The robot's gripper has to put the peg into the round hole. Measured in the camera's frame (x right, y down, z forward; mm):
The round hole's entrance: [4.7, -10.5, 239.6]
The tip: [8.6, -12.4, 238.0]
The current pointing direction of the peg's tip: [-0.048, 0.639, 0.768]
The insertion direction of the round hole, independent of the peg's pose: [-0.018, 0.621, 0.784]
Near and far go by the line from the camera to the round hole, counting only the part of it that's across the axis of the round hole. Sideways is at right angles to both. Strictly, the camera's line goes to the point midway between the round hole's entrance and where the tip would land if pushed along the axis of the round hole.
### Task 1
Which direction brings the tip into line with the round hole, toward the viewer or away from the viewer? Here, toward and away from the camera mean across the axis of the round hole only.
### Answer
Toward
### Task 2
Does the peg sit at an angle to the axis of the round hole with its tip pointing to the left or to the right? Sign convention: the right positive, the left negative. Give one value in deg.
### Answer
-2
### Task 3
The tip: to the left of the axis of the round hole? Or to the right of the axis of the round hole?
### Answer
Right
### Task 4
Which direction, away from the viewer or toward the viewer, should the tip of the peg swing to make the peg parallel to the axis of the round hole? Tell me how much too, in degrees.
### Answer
1 degree away
